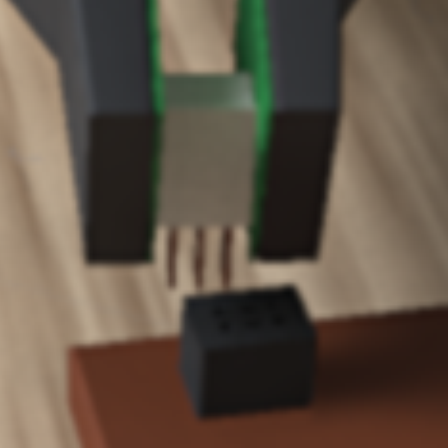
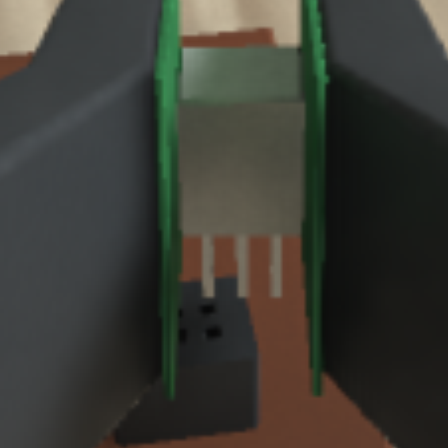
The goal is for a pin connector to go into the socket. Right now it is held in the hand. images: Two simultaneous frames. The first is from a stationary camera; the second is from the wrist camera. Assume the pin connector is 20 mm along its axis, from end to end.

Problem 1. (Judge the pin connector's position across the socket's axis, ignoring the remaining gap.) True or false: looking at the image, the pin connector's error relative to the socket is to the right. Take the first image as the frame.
False
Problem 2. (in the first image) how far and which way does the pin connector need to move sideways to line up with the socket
5 mm right
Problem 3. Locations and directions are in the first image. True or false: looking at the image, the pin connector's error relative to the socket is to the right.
False
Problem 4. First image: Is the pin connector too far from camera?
No
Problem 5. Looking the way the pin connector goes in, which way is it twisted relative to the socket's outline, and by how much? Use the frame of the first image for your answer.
Clockwise, 9°
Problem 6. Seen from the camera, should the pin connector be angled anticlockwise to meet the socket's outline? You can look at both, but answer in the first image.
Yes
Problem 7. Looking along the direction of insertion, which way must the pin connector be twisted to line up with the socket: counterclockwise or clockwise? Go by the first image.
counterclockwise
